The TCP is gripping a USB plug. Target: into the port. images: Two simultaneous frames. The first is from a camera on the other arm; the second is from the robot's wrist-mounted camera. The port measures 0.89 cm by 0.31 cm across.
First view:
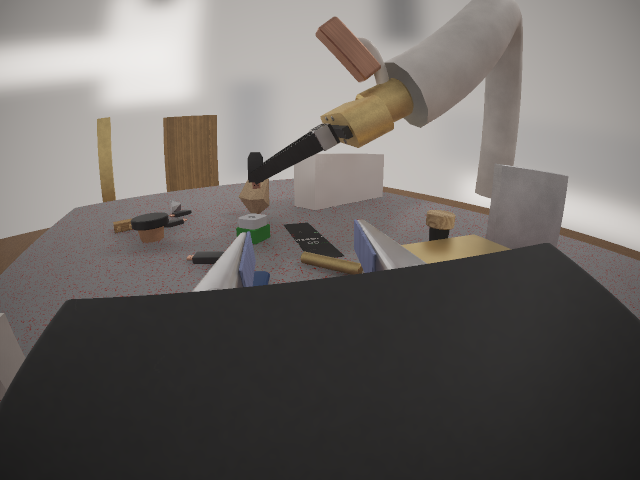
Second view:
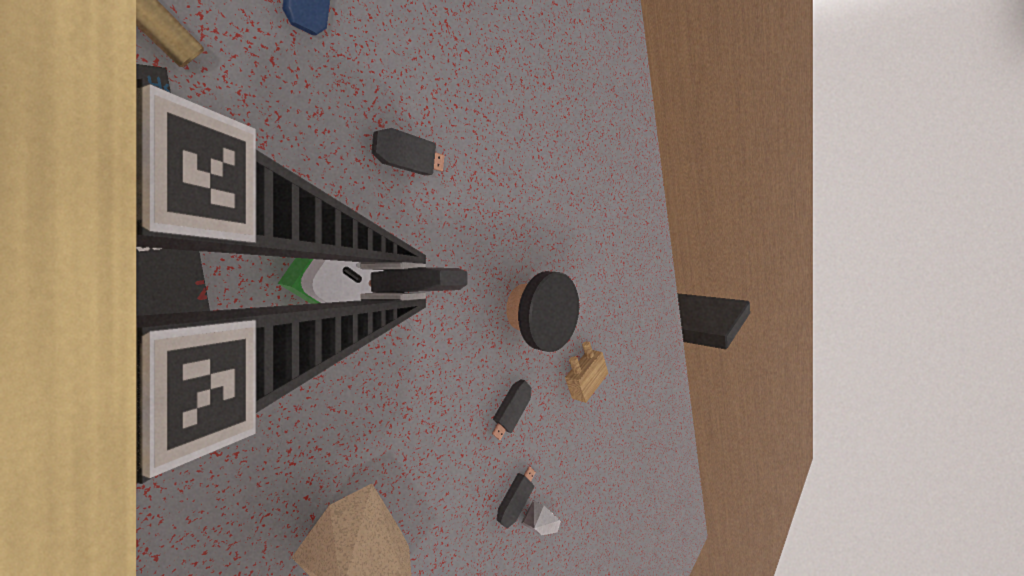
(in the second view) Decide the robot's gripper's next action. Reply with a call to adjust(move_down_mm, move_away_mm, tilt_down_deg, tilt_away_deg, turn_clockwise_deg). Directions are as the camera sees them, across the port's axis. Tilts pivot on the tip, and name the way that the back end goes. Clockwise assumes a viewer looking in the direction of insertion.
adjust(-1.4, 5.7, 7, 1, 33)
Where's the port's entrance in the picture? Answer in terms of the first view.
(252, 216)
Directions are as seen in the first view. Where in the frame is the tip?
(256, 188)
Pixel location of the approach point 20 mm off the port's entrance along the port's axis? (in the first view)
(251, 197)
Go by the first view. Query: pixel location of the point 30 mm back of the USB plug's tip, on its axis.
(255, 159)
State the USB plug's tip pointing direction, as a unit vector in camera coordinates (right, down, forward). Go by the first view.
[-0.02, 0.90, 0.43]
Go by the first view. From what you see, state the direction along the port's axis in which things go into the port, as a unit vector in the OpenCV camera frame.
[0.00, 0.95, 0.31]
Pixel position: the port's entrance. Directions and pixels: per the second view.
(352, 274)
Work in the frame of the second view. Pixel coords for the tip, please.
(379, 283)
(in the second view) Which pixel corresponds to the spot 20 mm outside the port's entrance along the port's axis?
(381, 279)
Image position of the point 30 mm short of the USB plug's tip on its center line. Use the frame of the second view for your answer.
(438, 279)
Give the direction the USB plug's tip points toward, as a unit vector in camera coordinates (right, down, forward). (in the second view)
[-0.73, 0.04, 0.68]
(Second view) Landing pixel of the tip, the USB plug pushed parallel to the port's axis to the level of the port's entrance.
(337, 276)
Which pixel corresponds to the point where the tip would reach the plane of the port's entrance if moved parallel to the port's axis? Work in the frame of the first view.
(257, 216)
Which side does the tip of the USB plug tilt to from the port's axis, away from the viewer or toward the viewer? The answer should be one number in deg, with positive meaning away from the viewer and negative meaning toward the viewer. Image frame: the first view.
7
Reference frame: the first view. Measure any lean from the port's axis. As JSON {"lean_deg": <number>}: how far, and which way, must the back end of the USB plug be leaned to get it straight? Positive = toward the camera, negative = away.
{"lean_deg": -7}
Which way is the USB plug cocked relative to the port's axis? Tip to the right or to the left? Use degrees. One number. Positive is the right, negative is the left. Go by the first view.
1
